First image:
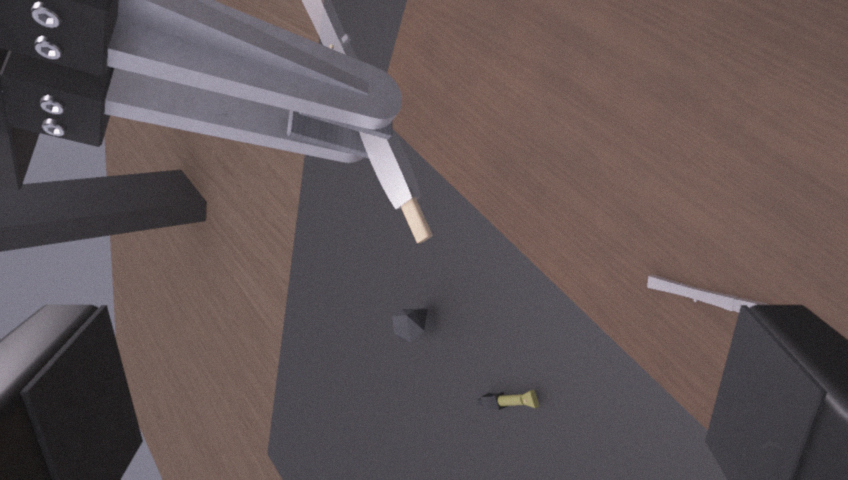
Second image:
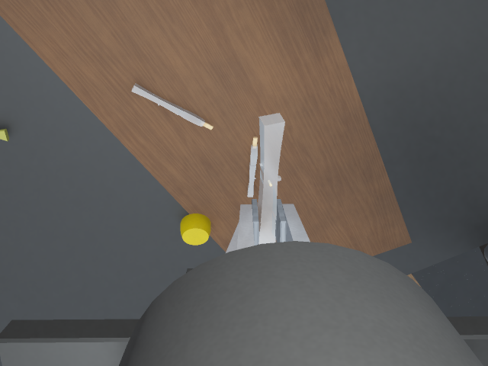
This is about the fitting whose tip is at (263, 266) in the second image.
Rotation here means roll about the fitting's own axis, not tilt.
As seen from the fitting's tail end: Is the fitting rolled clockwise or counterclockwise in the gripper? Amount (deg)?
Counterclockwise, 17.0°
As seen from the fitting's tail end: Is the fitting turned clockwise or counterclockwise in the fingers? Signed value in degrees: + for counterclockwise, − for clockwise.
17.0
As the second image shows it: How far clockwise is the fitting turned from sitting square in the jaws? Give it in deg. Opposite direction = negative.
-17.0
